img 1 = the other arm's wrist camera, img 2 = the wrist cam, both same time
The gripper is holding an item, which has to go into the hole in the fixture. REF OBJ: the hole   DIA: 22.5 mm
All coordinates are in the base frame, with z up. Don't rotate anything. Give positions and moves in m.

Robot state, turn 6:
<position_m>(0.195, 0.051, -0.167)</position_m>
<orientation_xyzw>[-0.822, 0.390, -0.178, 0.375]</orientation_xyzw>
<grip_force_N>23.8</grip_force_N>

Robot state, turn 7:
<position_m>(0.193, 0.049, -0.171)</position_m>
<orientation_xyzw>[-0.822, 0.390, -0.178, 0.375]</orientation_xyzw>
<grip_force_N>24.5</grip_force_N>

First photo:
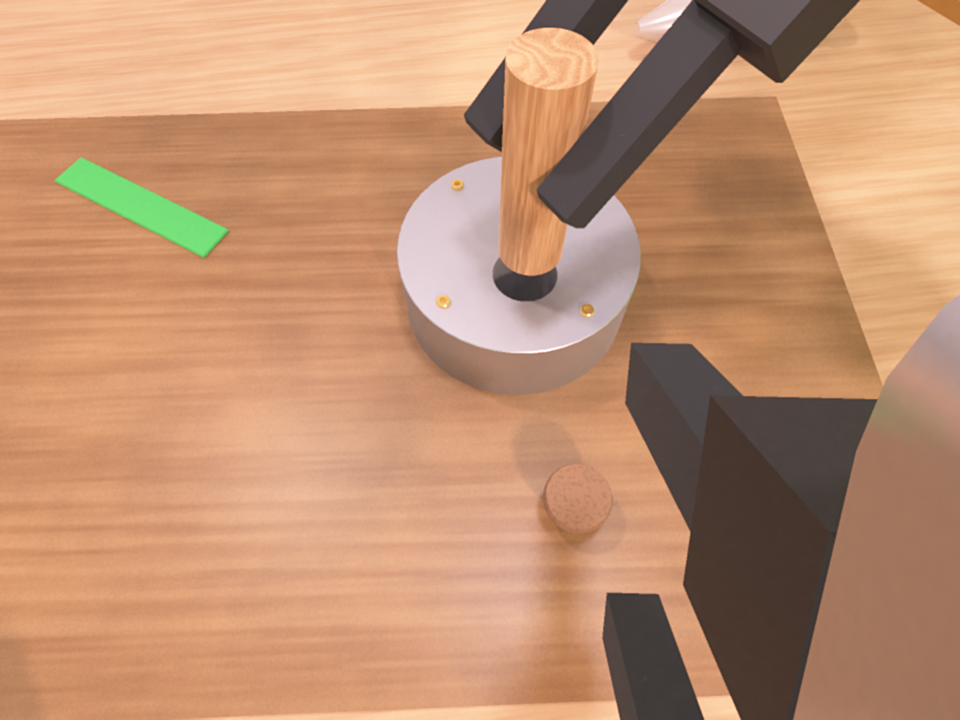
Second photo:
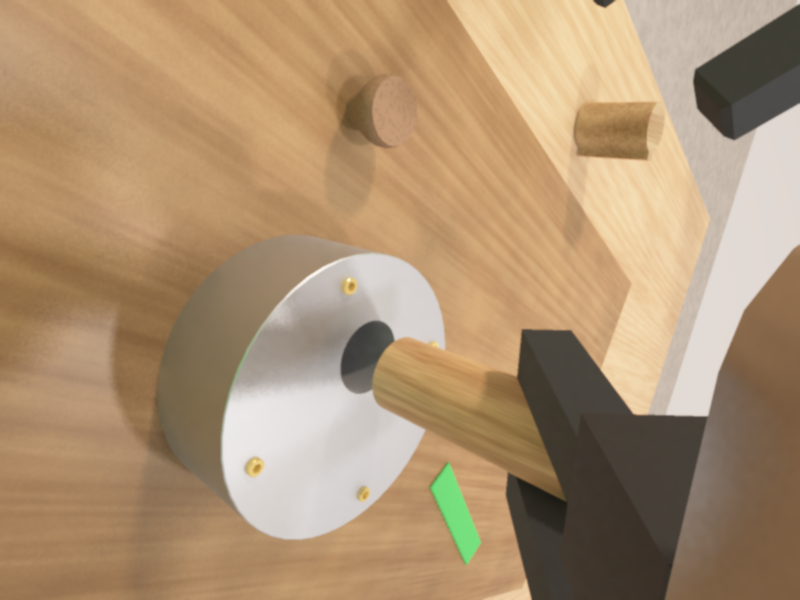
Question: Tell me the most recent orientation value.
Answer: [-0.822, 0.390, -0.178, 0.375]
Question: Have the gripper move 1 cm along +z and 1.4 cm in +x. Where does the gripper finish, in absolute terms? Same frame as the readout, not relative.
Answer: (0.207, 0.049, -0.161)
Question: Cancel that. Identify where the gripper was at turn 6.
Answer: (0.195, 0.051, -0.167)
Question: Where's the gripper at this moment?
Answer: (0.193, 0.049, -0.171)
